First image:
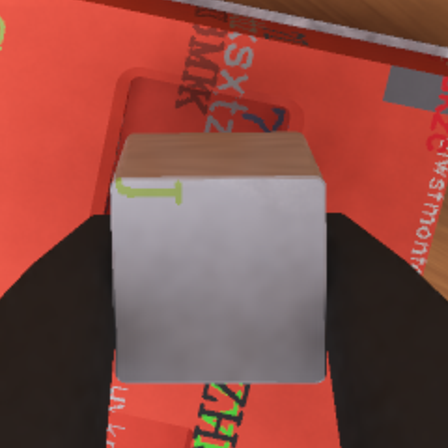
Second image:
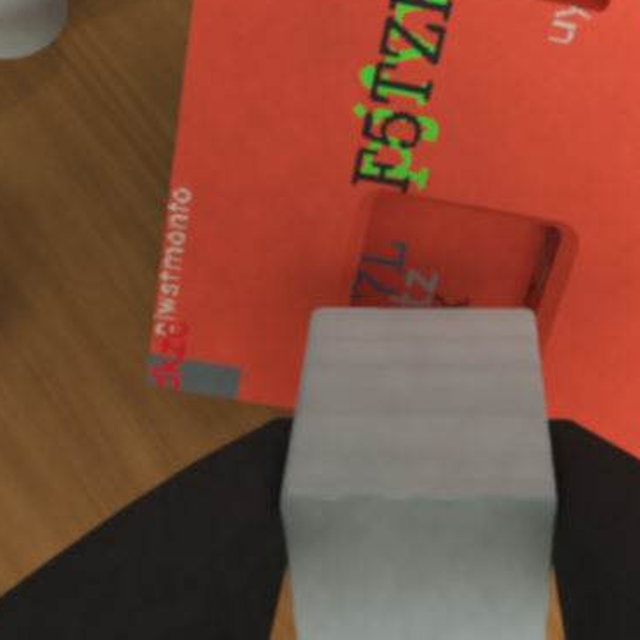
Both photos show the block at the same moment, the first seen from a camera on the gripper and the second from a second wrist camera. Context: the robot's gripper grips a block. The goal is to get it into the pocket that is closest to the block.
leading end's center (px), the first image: (216, 220)
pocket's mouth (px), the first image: (194, 172)
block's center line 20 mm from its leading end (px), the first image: (218, 267)
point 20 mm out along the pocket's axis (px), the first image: (191, 220)
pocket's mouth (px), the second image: (449, 298)
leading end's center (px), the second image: (423, 387)
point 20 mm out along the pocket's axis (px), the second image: (453, 402)
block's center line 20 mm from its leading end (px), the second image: (420, 539)
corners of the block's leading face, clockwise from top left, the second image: (310, 306), (535, 306), (525, 461), (324, 460)
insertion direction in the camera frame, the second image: [-0.01, -0.43, 0.90]
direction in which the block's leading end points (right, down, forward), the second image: [0.01, -0.51, 0.86]
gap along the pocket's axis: 18.2 mm
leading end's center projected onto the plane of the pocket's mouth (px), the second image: (423, 295)
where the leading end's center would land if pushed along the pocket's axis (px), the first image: (217, 176)
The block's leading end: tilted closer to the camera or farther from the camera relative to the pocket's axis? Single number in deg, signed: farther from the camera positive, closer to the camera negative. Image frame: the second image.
-5
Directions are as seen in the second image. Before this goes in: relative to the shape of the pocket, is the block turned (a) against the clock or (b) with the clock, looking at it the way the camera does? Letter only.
a
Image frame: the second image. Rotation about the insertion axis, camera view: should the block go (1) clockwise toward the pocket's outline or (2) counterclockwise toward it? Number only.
1
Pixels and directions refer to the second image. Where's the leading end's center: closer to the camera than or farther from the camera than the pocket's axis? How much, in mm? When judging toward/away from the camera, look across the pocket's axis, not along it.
closer, 0.7 mm
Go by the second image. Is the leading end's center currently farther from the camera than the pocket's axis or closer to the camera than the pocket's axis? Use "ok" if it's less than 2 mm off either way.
ok
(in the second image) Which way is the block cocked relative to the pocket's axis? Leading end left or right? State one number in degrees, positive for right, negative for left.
+1
